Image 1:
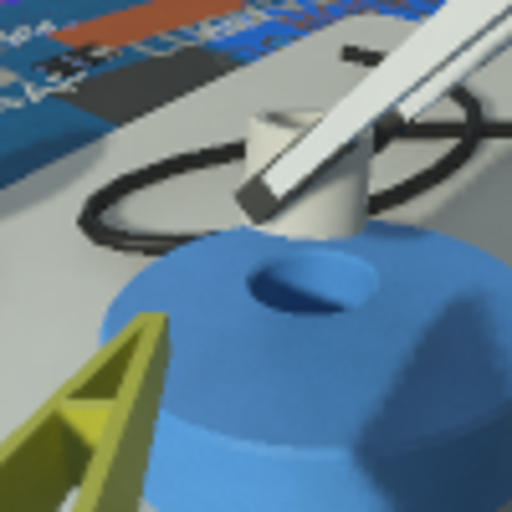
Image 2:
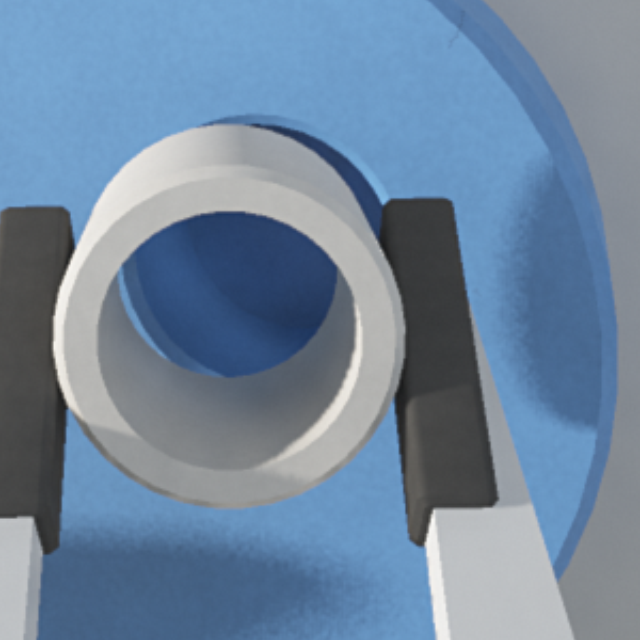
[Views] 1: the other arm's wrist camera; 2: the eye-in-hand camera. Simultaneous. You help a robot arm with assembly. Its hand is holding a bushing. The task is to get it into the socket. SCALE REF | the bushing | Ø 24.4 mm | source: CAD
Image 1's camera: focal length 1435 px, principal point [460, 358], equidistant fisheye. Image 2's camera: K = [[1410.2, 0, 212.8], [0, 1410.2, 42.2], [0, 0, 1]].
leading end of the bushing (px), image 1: [302, 222]
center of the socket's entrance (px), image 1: [312, 280]
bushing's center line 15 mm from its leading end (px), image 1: [309, 147]
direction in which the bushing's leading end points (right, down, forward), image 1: [-0.12, 0.94, 0.33]
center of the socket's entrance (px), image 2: [259, 258]
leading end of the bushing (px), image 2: [227, 269]
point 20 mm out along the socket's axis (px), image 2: [206, 319]
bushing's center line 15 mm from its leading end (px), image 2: [228, 320]
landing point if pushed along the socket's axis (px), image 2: [259, 236]
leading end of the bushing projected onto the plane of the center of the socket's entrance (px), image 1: [303, 278]

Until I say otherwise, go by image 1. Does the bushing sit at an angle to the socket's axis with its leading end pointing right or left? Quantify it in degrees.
left, 6°

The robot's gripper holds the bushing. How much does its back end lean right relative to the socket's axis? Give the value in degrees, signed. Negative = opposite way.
6

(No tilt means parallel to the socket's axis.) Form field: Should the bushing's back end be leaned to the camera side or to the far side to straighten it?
The back end should be leaned 13° to the camera side.

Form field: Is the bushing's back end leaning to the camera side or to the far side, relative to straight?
The back end leans 13° to the far side.

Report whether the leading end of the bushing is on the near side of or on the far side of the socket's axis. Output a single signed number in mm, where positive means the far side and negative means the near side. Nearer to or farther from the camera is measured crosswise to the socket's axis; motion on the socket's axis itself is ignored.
1

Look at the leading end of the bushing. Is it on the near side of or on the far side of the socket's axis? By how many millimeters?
far side, 1 mm
